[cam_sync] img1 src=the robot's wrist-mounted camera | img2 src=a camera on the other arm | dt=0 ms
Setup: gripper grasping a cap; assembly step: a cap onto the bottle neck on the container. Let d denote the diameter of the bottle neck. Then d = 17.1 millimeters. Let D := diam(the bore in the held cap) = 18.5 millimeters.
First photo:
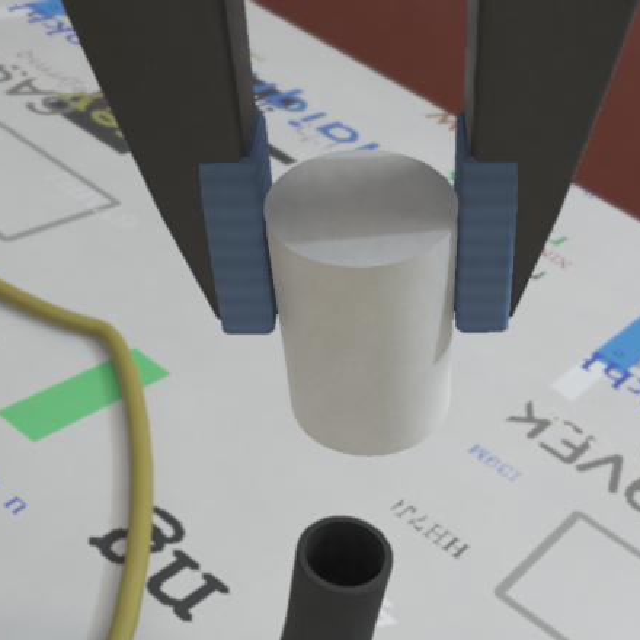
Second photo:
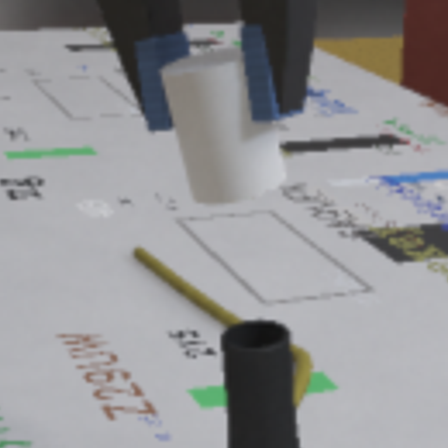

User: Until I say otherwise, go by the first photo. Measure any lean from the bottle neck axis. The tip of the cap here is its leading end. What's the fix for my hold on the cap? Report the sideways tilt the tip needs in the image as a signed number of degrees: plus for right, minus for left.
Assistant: -10°
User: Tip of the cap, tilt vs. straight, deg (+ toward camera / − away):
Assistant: -2°
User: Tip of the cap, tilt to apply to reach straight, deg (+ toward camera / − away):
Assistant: 2°
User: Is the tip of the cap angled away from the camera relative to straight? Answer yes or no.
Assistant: yes
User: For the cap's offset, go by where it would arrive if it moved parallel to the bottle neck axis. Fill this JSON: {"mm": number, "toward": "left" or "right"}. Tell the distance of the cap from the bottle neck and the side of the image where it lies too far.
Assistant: {"mm": 1.2, "toward": "left"}
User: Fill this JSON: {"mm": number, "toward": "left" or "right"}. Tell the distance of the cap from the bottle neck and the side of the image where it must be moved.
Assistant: {"mm": 1.2, "toward": "right"}
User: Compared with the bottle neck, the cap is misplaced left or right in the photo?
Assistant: Left
